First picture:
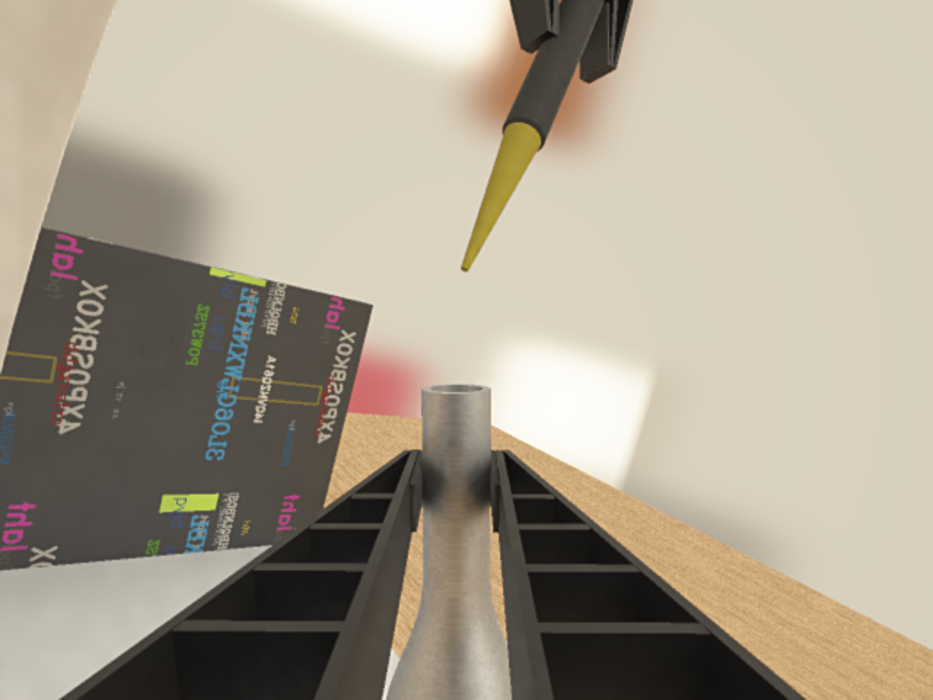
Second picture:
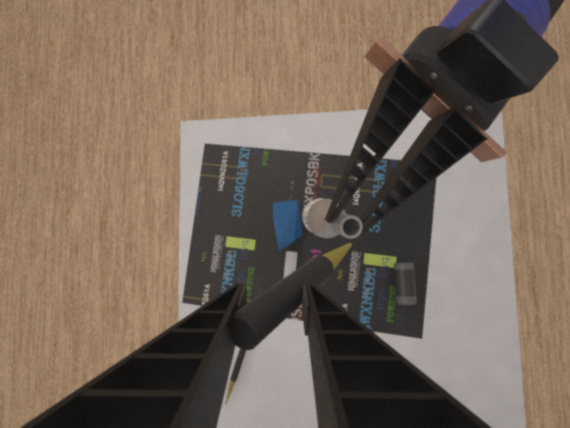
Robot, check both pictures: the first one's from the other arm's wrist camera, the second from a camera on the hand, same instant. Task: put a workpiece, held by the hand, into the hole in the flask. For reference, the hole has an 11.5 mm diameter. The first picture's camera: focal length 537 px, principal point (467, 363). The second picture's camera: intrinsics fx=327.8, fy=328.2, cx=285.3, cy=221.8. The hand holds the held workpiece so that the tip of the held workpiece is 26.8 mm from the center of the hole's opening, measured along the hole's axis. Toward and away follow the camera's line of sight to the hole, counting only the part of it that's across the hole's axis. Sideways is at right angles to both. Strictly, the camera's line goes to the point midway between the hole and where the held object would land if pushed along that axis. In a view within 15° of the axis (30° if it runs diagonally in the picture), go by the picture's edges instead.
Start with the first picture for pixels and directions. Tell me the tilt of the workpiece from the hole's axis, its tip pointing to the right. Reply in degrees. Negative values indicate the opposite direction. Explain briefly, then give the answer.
Tip at (464, 269)
50 mm back along its center line: (530, 119)
If it were straight, that would be at (464, 47)
The difference has a component of 72.2 px to the right
At about 4.03 px/mm, that's 72.2 / 4.03 = 17.9 mm
Its tail end leans asin(17.9 / 50) = 21° that way, so its tip points to the left
=> -21

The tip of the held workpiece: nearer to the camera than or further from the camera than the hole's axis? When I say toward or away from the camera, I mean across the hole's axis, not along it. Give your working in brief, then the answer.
The first picture: tip at (464, 269), hole at (456, 388)
The second picture: tip at (350, 244), hole at (351, 227)
Let g be the gap along the axis, d the offset away from the first picture's camera, and s the offset to the right in the first picture
s ≈ 1.8 mm
In the first picture it looks 28.1 mm out along the axis: 0.99 g + 0.14 d = 28.1
In the second picture it looks 9.8 mm across the axis (down is positive): 0.95 d - 0.32 s = 9.8
Solving: g = 26.8 mm, d = 10.9 mm
=> Further

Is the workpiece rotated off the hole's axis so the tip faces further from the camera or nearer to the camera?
Nearer
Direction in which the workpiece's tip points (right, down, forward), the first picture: [-0.35, 0.87, -0.35]
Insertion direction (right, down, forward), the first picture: [0.00, 1.00, 0.10]
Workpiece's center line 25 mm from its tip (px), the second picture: (335, 256)
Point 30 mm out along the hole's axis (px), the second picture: (365, 232)
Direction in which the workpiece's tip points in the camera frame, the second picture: [0.47, -0.19, 0.86]
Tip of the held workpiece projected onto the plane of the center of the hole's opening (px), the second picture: (339, 238)
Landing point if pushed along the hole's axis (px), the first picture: (464, 382)

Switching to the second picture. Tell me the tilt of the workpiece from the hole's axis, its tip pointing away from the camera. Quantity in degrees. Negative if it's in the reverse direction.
28

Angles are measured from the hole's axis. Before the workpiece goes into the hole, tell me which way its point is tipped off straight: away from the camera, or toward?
Away
